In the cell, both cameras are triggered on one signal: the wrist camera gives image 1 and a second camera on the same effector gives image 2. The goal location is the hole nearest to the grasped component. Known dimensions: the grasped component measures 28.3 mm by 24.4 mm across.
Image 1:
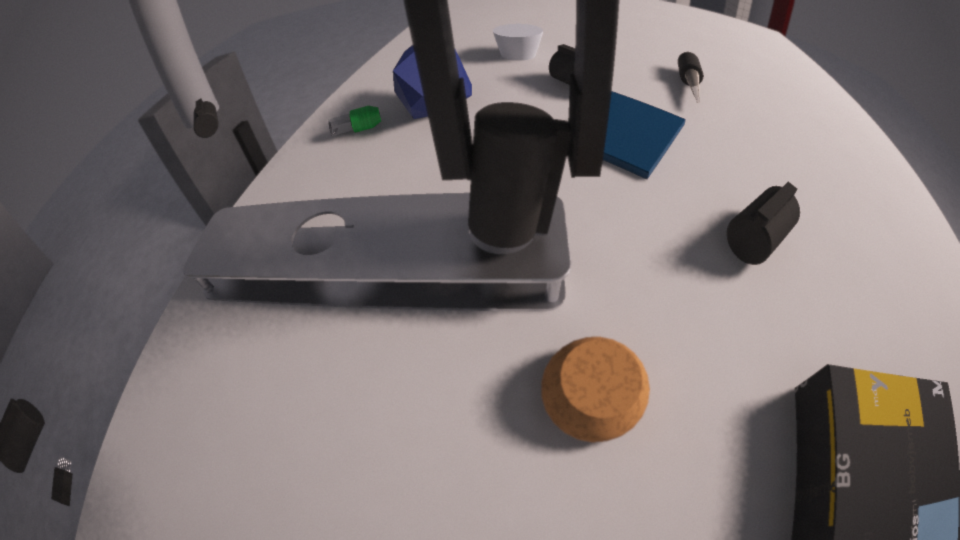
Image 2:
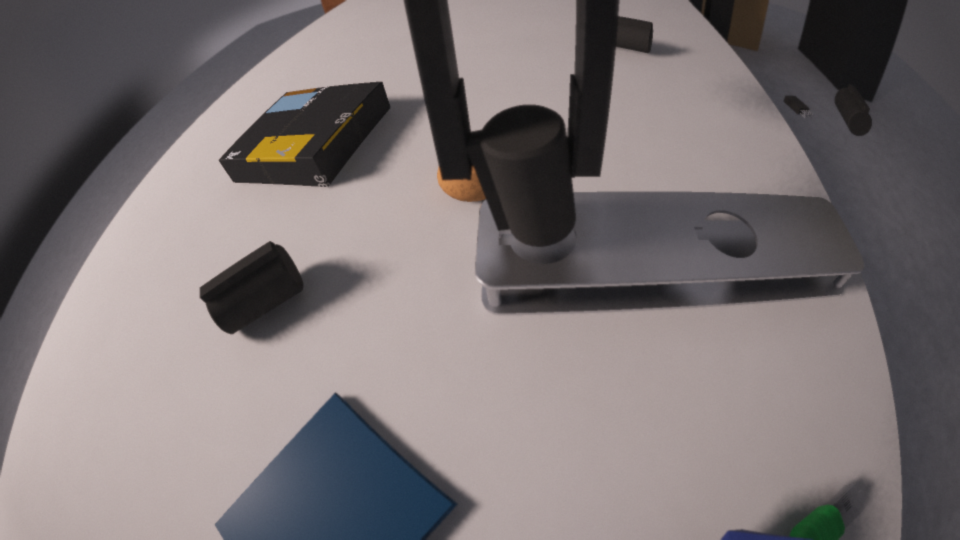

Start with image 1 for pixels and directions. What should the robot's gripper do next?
Swing the grasped component's top 8° left and 4° towards the camera, pivoting on its lower end. Shift the grasped component 0.003 m away from the camera. Then push it straight in.

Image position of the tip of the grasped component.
(502, 226)

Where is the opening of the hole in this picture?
(502, 228)

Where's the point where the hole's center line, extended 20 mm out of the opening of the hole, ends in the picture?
(500, 187)

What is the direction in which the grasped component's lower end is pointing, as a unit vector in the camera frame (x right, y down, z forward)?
[-0.07, 0.66, 0.75]

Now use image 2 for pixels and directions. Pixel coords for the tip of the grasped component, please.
(542, 220)

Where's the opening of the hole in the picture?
(543, 236)

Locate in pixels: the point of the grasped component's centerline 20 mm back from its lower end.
(534, 182)

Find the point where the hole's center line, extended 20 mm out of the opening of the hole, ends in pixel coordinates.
(542, 196)

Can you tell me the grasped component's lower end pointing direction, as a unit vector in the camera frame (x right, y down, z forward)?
[0.26, 0.51, 0.82]

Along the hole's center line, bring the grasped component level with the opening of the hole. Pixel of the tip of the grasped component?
(542, 229)

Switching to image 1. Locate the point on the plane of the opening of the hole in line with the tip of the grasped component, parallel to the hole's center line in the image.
(502, 235)

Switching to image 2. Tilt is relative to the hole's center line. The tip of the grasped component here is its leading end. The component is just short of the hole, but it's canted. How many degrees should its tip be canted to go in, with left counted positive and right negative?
+7°

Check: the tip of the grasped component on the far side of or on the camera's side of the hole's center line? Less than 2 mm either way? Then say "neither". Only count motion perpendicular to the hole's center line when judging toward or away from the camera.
Far side

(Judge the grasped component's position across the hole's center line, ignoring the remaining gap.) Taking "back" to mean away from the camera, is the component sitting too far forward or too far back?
too far back
